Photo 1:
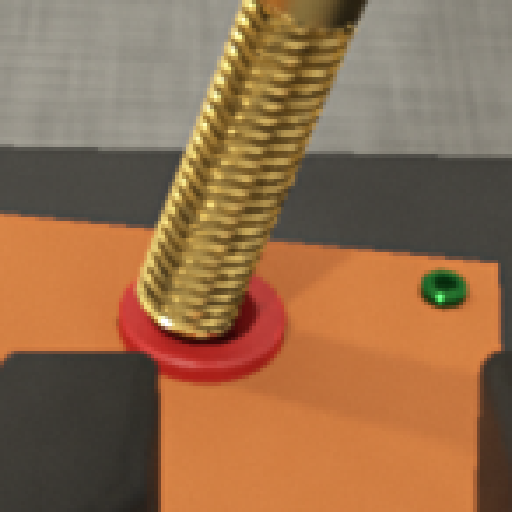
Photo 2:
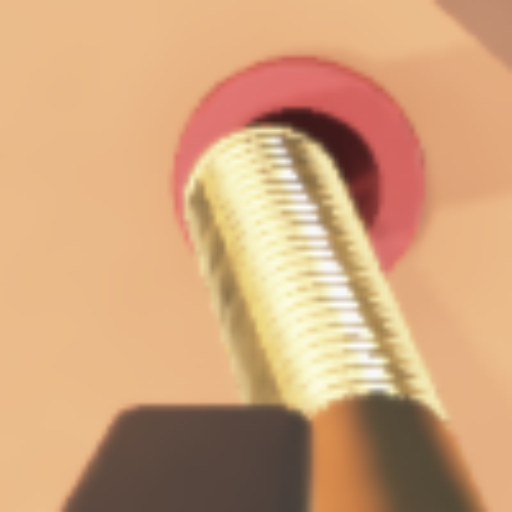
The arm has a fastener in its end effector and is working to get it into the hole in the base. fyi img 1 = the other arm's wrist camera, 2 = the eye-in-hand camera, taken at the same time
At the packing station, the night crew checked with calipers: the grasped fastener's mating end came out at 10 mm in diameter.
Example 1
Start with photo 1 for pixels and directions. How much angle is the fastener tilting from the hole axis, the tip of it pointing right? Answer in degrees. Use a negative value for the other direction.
-14

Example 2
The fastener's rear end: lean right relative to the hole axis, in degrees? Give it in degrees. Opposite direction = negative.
14

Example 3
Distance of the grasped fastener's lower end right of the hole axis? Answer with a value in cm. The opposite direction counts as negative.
-0.2

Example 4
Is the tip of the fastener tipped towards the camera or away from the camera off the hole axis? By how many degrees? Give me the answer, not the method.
towards, 1 degree

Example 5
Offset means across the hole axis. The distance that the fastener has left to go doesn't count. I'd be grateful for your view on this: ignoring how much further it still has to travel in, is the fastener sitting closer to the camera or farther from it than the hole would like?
closer

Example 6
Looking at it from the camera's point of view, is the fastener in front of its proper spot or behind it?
front
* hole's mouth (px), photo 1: [202, 309]
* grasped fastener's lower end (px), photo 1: [185, 302]
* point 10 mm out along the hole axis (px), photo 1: [208, 226]
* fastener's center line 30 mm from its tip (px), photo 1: [287, 44]
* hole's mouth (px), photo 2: [298, 189]
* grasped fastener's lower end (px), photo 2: [262, 197]
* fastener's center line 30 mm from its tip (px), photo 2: [349, 428]
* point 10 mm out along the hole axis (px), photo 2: [293, 234]
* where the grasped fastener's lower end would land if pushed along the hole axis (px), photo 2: [263, 189]
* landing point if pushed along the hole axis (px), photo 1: [184, 317]
